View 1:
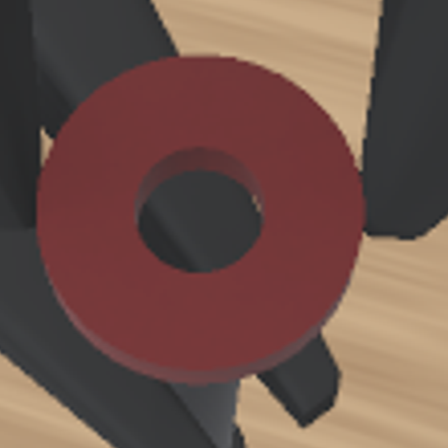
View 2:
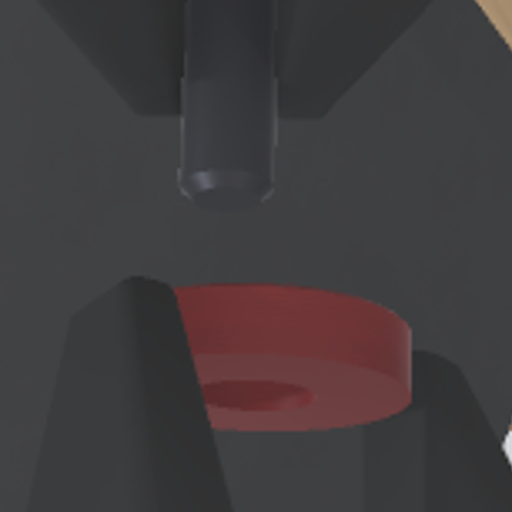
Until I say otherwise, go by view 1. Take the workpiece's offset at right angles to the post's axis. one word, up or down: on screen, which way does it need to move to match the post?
down
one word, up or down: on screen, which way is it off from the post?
up
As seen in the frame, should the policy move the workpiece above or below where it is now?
Below
